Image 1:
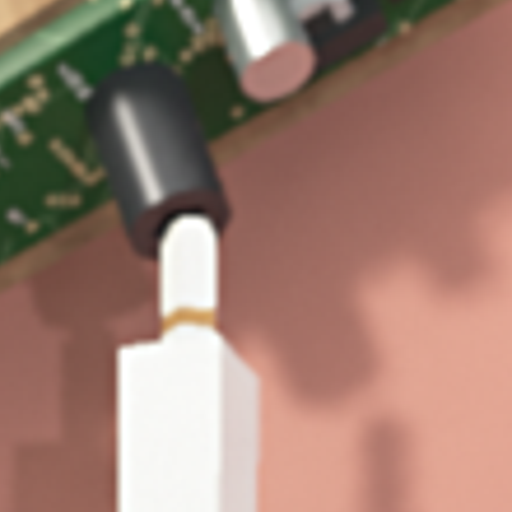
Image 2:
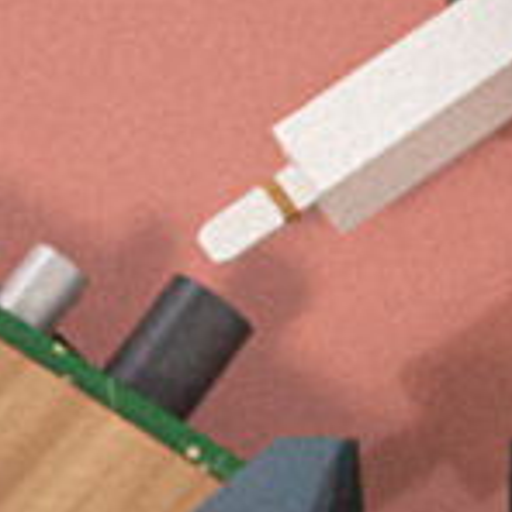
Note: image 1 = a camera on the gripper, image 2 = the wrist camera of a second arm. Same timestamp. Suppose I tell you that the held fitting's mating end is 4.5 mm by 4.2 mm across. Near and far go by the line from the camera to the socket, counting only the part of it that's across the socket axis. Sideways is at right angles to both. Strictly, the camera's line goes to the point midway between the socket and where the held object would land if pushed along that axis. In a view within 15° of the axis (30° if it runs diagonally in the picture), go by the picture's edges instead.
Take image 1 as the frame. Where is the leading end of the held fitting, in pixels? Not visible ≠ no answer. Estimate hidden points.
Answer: (191, 226)
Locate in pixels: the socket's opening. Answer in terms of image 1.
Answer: (180, 226)
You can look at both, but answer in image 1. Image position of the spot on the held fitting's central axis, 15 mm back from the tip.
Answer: (190, 401)
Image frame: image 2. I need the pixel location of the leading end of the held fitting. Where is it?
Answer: (207, 252)
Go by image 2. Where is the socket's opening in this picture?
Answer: (214, 303)
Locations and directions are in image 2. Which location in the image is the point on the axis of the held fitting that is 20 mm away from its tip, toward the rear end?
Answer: (377, 135)
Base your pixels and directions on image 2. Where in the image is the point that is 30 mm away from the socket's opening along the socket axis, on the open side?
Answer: (389, 71)
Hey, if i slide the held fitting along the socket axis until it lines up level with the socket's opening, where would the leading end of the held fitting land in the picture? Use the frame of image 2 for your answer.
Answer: (188, 277)
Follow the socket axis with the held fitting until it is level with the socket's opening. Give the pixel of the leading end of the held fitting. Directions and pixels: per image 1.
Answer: (180, 194)
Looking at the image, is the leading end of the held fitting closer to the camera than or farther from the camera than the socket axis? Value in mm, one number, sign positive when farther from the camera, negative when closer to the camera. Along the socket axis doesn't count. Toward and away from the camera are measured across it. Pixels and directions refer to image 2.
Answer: -3
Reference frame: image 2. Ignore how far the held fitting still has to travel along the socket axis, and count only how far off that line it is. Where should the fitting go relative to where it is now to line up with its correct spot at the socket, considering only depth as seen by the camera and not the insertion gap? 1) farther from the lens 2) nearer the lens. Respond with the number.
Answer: 1
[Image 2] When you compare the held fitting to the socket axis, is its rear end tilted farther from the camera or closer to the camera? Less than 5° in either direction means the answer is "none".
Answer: closer
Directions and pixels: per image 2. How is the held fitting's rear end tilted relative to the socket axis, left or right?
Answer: right
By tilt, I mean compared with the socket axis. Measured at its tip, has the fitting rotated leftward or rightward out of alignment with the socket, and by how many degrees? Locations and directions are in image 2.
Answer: Leftward, 17°
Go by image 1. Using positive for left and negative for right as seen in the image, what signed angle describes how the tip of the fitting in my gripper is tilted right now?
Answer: -20°
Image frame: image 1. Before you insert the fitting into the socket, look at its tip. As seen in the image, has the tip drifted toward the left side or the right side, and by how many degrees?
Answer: The right side, 20 degrees
